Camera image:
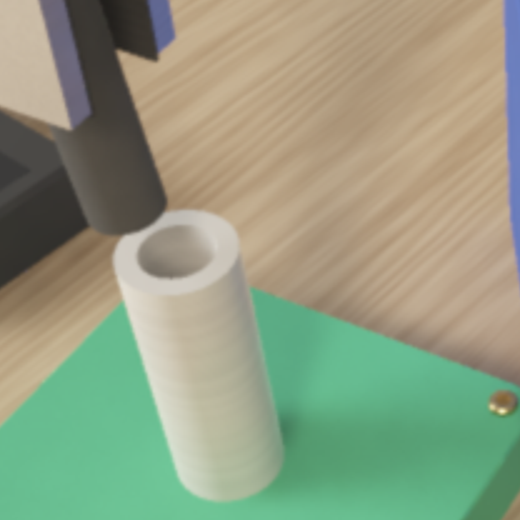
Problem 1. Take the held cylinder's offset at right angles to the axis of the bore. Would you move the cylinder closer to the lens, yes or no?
No
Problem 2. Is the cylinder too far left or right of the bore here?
left
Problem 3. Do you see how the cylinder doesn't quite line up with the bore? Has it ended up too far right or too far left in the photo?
It's ended up too far left.
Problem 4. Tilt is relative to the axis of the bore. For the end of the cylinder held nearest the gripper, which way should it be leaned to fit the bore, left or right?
right
